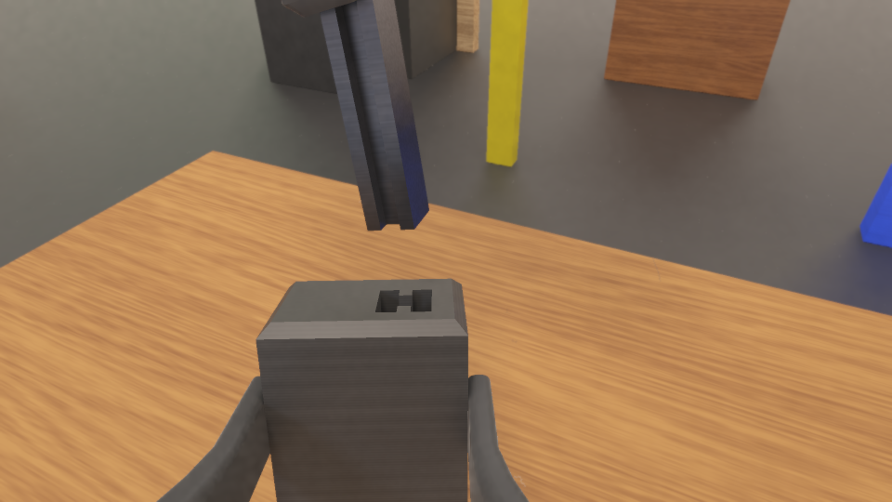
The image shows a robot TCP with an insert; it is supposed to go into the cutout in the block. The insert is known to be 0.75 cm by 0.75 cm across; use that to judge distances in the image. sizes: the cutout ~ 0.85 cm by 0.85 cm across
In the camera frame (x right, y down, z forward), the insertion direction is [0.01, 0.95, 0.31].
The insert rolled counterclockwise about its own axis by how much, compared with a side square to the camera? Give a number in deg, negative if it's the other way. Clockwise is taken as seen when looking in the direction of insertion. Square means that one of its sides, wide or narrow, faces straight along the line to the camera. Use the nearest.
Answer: -24
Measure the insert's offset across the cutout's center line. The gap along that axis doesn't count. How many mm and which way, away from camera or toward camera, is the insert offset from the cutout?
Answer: 1.7 mm away from the camera.
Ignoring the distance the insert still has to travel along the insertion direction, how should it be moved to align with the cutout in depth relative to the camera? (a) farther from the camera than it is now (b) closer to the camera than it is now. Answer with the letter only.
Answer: b
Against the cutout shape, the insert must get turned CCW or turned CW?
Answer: CCW
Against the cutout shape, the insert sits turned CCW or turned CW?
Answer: CW
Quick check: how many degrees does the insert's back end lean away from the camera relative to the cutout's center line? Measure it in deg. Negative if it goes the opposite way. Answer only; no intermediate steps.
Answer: -5
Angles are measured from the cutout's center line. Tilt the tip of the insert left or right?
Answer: Left
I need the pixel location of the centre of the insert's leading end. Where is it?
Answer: (399, 220)
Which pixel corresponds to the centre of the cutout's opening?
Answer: (404, 300)
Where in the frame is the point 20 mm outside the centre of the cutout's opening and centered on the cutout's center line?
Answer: (400, 175)
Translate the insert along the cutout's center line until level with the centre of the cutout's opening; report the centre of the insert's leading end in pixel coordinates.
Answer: (402, 296)
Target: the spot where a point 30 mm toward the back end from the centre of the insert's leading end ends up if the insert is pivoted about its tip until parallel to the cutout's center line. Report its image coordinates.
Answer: (391, 8)
